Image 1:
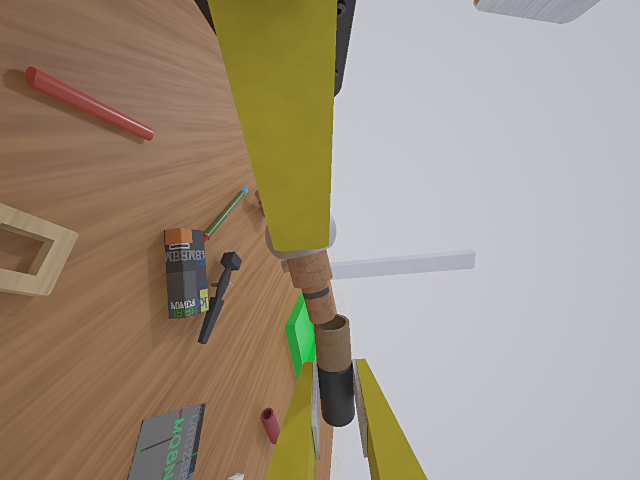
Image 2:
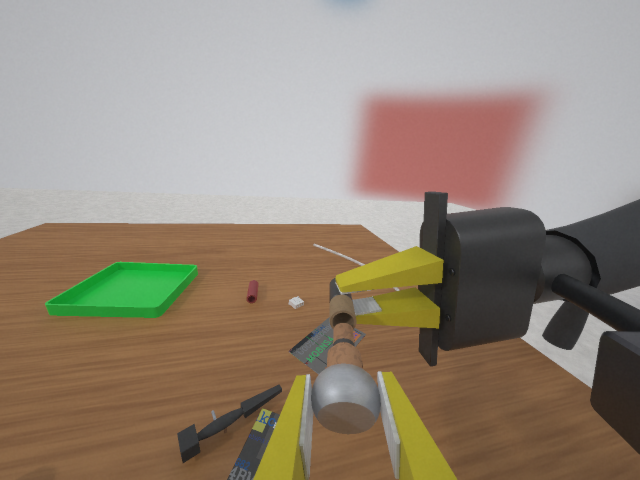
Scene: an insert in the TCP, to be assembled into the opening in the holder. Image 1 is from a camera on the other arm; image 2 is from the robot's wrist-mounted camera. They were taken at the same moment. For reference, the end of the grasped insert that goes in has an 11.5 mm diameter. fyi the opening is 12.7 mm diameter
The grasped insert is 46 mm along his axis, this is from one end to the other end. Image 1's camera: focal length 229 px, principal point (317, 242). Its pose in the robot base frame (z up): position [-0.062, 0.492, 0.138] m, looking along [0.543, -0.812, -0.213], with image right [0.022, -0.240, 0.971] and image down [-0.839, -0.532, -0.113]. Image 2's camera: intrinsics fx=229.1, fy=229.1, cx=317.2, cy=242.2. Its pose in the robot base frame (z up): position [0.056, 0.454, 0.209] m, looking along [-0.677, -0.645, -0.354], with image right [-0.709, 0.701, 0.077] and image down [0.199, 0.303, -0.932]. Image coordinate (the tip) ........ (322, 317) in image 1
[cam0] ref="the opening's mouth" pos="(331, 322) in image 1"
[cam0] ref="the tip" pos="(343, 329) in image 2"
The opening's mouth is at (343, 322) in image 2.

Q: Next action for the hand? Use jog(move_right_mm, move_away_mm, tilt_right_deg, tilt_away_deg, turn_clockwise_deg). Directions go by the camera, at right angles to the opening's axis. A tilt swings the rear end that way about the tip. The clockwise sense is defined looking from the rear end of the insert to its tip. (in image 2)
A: jog(0.3, -3.6, 3, -9, 0)
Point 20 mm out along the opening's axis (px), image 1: (327, 278)
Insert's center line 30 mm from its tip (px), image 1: (305, 251)
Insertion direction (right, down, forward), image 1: [0.08, 0.98, 0.16]
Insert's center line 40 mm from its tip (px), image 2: (345, 403)
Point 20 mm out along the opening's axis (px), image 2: (345, 346)
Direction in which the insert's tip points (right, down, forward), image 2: [0.08, -0.44, 0.89]
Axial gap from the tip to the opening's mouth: 2 mm
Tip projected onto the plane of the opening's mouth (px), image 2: (343, 327)
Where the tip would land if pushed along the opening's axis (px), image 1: (323, 322)
